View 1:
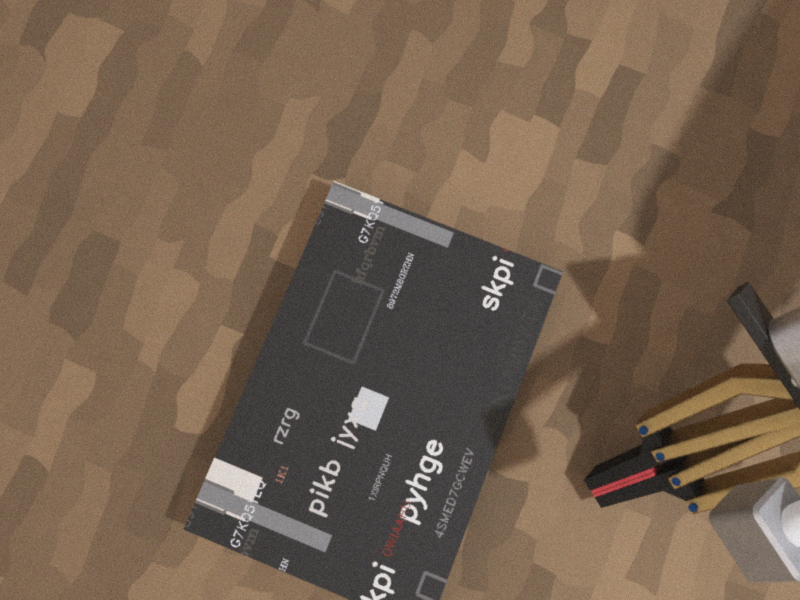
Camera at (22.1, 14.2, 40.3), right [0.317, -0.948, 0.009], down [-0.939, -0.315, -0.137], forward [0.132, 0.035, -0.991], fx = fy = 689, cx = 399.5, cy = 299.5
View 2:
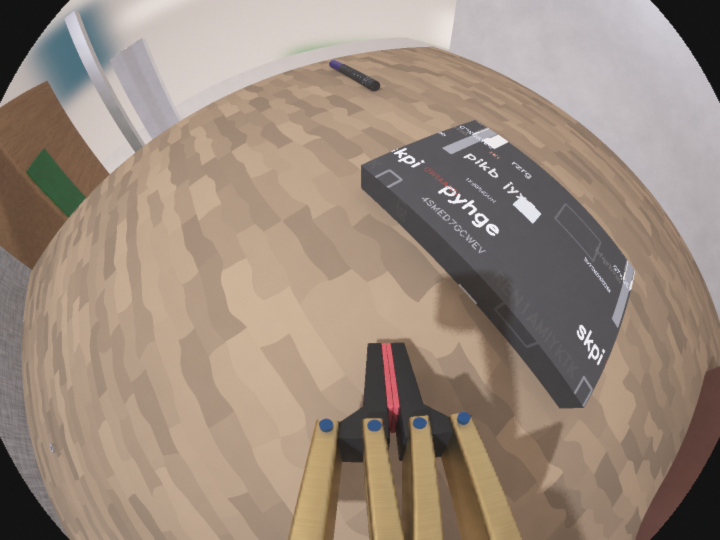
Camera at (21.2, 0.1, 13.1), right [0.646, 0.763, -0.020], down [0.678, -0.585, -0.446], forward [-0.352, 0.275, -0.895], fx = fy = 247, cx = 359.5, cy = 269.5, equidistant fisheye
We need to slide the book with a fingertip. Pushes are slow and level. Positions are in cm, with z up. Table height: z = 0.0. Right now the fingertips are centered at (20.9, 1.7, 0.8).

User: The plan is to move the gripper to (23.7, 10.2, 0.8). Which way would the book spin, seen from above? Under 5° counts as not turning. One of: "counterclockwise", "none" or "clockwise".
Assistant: counterclockwise

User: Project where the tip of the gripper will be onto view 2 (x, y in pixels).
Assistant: (516, 290)

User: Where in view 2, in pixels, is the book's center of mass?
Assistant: (526, 227)

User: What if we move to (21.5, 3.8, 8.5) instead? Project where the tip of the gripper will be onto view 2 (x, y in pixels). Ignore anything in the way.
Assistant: (494, 275)

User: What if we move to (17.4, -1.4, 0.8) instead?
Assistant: (293, 344)
